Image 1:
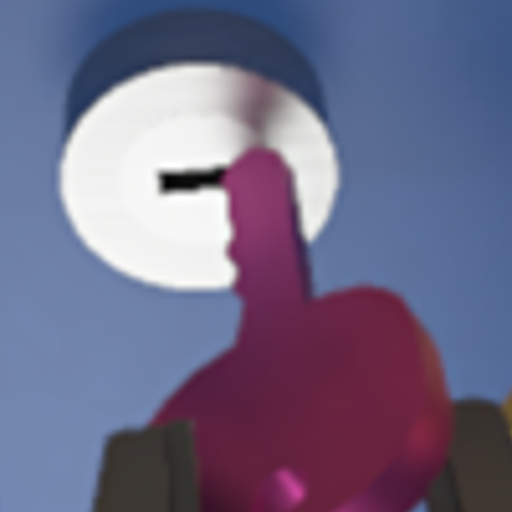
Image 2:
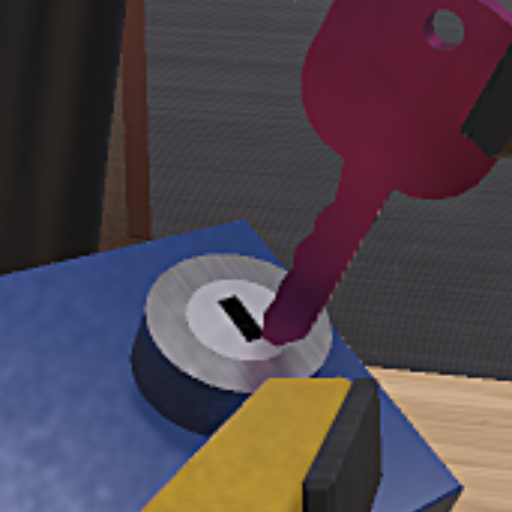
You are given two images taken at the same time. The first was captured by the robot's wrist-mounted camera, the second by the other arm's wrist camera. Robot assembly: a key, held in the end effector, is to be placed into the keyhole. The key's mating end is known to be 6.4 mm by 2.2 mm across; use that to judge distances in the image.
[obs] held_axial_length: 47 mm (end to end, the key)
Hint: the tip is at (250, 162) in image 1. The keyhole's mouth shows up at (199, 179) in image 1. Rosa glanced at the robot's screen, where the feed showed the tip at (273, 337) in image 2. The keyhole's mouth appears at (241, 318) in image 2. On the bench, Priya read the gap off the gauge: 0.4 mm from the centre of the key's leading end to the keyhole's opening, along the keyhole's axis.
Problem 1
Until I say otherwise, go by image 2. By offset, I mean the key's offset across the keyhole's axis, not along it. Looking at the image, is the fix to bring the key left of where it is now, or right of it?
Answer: The fix is to bring it left.

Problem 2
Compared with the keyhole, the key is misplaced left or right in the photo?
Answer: Right

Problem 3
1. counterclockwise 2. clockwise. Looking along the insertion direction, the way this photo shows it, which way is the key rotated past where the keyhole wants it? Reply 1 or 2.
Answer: 1

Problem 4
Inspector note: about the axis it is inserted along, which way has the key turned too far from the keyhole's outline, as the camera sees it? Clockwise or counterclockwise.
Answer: counterclockwise

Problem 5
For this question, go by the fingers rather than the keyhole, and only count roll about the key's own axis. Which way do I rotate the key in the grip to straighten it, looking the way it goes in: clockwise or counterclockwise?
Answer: clockwise

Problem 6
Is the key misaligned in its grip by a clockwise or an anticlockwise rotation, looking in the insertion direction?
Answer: Anticlockwise

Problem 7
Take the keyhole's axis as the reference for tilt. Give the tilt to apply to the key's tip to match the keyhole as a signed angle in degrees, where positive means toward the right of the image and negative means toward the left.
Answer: +6.4°

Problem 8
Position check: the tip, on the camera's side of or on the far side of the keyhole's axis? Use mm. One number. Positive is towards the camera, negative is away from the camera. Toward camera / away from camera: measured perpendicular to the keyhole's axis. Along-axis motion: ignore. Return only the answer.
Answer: +1.6

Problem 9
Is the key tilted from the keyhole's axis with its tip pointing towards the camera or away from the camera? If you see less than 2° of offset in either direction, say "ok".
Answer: towards

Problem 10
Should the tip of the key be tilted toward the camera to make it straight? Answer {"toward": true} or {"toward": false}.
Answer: {"toward": false}
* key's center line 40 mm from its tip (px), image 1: (290, 490)
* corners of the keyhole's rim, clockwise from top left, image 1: (154, 170), (241, 162), (244, 188), (157, 196)
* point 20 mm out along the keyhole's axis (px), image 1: (212, 361)
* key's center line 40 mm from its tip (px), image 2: (437, 45)
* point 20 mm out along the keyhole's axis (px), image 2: (291, 185)
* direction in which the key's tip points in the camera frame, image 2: [-0.48, 0.79, 0.38]
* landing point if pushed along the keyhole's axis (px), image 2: (272, 340)
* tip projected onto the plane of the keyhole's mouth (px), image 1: (249, 158)

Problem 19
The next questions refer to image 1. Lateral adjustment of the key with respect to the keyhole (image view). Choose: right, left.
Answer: Left
